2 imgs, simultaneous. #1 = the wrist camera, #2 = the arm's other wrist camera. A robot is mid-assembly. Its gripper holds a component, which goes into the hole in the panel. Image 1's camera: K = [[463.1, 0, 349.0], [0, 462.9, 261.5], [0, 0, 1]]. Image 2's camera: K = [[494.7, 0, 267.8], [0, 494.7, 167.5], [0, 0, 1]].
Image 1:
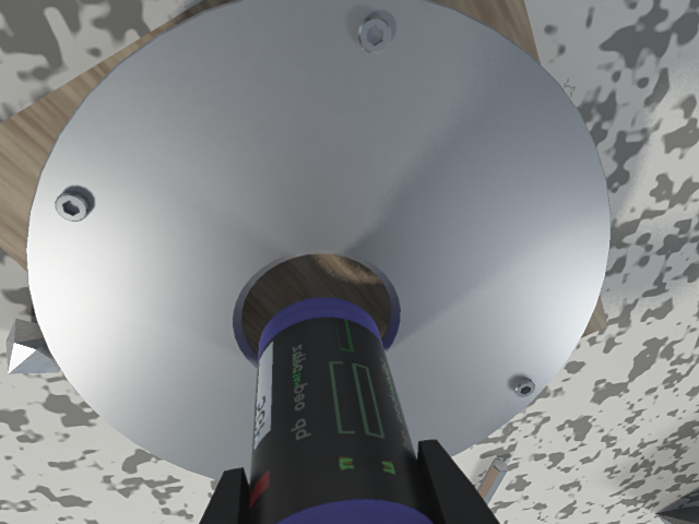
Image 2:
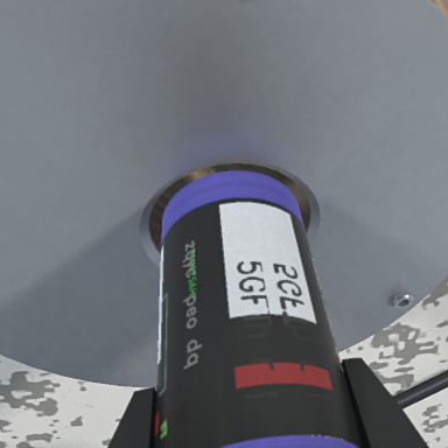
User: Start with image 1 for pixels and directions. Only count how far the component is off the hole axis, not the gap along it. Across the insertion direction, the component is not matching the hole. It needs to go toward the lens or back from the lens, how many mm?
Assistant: Toward the lens, 5.5 mm.
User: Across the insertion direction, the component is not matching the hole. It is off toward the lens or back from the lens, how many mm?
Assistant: Back from the lens, 5.5 mm.
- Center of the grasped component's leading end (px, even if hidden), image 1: [319, 343]
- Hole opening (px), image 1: [318, 323]
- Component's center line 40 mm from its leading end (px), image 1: [335, 482]
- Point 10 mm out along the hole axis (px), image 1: [321, 348]
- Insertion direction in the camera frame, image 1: [-0.13, -0.48, 0.87]
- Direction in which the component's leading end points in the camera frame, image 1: [-0.13, -0.48, 0.87]
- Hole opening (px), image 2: [232, 230]
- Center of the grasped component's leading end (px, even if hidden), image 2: [231, 216]
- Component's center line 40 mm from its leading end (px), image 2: [251, 389]
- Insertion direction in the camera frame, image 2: [-0.14, -0.64, 0.76]
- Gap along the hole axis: 1.0 mm
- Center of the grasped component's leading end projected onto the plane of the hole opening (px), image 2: [231, 213]
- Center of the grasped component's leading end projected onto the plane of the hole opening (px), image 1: [319, 340]
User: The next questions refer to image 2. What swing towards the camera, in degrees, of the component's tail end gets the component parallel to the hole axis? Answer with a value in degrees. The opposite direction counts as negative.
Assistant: 0
